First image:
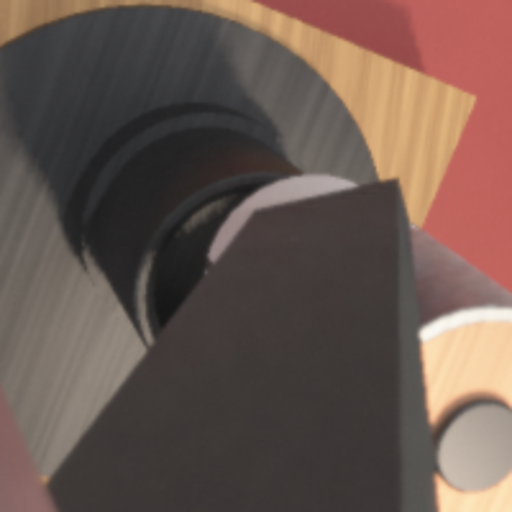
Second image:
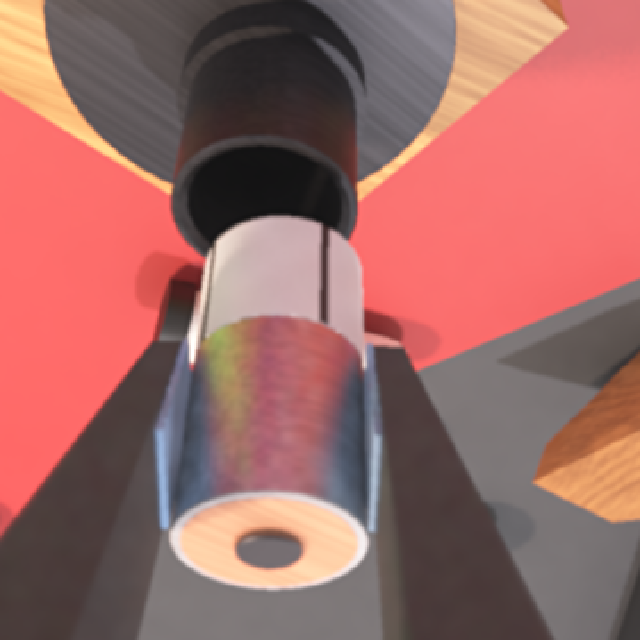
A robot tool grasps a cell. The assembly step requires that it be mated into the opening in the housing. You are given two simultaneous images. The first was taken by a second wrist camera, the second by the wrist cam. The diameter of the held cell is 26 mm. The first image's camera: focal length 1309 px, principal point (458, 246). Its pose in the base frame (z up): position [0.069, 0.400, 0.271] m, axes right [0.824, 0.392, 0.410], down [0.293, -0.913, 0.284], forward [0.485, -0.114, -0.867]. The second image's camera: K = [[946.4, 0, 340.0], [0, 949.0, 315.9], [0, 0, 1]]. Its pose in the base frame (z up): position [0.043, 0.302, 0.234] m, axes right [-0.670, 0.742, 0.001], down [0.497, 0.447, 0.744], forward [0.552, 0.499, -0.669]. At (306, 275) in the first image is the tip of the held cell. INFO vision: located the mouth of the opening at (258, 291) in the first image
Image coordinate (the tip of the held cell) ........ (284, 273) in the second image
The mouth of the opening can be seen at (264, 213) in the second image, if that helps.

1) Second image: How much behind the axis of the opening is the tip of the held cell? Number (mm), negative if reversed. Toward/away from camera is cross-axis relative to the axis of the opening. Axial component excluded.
4.5

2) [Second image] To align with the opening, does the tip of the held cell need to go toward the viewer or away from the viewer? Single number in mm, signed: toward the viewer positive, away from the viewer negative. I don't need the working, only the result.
4.5

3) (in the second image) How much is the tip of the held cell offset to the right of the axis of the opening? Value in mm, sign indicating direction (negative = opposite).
4.0

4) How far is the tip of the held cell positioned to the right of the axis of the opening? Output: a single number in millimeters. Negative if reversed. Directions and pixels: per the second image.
4.0

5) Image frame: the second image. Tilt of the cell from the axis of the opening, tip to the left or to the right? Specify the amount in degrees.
0°
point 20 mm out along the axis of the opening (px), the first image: (305, 345)
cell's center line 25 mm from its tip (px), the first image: (378, 346)
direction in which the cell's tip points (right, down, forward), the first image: [-0.41, -0.28, 0.87]
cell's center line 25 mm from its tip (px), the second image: (277, 393)
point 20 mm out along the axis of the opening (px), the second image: (257, 299)
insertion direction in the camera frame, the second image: [0.00, -0.74, 0.67]
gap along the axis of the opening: 9.6 mm
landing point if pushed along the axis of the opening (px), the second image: (286, 234)
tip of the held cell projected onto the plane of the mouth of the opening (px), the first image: (283, 253)
